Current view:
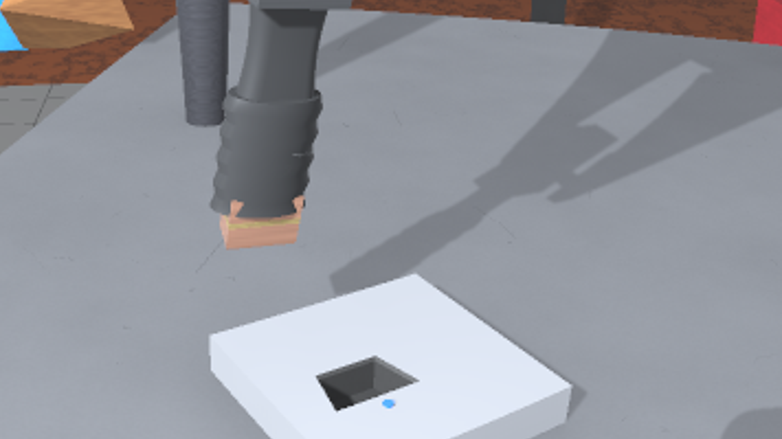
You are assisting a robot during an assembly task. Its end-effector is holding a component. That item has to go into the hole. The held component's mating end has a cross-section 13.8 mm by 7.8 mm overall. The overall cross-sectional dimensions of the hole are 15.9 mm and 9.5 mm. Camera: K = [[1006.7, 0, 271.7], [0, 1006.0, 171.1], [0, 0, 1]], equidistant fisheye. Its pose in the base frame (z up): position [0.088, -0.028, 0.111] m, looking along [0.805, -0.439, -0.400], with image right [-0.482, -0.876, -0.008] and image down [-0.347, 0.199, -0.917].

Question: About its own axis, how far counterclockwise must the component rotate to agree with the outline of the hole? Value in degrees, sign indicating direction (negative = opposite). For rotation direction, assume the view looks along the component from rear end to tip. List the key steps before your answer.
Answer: Across its tip, its midline runs from (220, 239) to (284, 233)
Matched to the hole, that would run from (221, 240) to (283, 231)
So it's rolled about 5° clockwise
Answer: 5

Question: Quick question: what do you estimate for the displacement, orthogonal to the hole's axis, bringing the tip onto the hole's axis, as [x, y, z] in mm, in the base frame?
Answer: [-26.6, -7.1, 0.0]

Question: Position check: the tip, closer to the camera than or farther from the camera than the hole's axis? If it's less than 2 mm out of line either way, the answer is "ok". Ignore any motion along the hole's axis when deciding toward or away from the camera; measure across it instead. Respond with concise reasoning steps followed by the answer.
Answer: Tip at (253, 236), hole at (362, 380)
Gap along the axis ≈ 18.5 mm
Pushed straight in, it lands at (254, 321)
Its miss has a component of 58.1 px farther from the camera
Scale that way ≈ 3.02 px/mm
Offset = 58.1 / 3.02 = 19.2 mm
Answer: farther

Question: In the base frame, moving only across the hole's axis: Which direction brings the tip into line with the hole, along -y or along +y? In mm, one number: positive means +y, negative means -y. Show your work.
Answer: Move right ≈ 19.7 mm, along [-0.51, -0.86, 0.00]
Move farther from the camera ≈ -19.2 mm, along [0.86, -0.51, 0.00]
y: 19.7 × -0.86 + -19.2 × -0.51 = -7.2 mm
Answer: -7.2

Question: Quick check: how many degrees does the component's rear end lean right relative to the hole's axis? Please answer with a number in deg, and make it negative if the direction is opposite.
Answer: 9

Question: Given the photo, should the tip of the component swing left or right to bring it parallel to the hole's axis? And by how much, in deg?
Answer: right, 9°

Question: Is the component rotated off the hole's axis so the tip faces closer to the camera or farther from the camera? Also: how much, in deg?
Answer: farther, 3°

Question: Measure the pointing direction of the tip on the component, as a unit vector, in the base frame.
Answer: [0.12, 0.11, -0.99]

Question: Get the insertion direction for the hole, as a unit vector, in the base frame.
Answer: [0.00, 0.00, -1.00]
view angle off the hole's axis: 55°
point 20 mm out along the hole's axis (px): (366, 281)
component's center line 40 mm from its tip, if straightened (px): (249, 23)
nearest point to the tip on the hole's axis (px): (366, 289)
